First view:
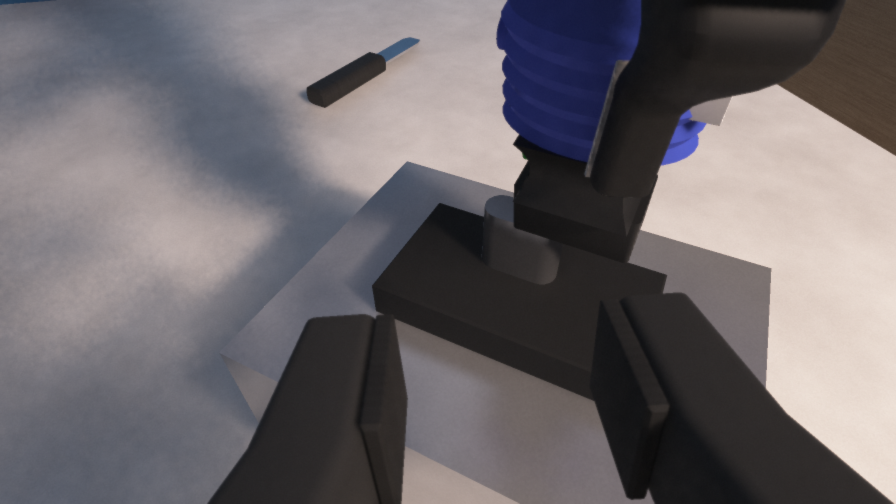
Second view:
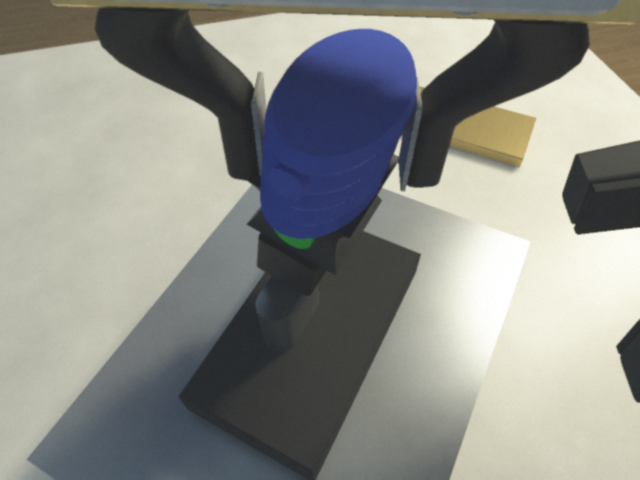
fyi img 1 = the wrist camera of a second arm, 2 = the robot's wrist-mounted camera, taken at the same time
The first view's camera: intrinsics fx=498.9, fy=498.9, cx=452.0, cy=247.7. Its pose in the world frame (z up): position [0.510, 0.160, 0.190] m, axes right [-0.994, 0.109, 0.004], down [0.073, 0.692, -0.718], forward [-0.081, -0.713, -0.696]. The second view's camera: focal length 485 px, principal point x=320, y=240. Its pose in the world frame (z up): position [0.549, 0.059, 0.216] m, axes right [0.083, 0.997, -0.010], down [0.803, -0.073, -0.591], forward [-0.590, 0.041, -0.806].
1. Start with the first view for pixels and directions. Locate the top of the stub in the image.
x=525, y=213
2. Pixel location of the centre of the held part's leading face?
x=578, y=221
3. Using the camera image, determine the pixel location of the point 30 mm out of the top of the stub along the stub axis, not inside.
x=538, y=118
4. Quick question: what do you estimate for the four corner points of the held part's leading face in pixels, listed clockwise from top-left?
x=535, y=184, x=645, y=215, x=627, y=265, x=511, y=227
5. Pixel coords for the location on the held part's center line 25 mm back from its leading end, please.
x=589, y=152
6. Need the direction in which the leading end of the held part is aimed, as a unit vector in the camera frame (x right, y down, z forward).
[0.09, 0.60, 0.80]
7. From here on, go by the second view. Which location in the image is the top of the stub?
x=287, y=284
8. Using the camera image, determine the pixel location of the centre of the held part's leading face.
x=309, y=241
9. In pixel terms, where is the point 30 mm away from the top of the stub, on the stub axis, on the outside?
x=278, y=216
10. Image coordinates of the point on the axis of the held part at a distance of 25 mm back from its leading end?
x=321, y=191
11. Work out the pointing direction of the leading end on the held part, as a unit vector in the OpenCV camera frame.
[-0.14, 0.50, 0.85]
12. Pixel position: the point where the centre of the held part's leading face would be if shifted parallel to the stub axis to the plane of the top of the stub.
x=309, y=245
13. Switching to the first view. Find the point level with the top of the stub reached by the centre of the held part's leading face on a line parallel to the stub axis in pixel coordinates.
x=577, y=227
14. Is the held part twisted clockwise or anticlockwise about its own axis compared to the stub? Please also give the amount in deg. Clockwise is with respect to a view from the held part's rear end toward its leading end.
1.2° clockwise
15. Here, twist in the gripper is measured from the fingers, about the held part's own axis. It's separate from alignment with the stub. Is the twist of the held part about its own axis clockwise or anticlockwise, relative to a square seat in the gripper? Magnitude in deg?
26.6° clockwise
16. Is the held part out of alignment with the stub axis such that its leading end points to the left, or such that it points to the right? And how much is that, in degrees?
3.1° right
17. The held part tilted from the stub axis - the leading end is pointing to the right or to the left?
Right
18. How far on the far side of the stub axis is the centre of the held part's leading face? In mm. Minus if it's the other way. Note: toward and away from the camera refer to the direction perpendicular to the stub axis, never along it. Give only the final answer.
-2
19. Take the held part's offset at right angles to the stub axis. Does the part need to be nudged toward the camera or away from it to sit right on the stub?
Away from it
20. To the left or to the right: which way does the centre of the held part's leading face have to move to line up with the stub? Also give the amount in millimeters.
15 mm left
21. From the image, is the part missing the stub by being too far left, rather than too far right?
No
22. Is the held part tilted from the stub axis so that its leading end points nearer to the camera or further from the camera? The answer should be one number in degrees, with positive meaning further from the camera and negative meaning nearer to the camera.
10.1
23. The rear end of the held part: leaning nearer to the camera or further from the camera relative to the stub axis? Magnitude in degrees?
10.1° nearer
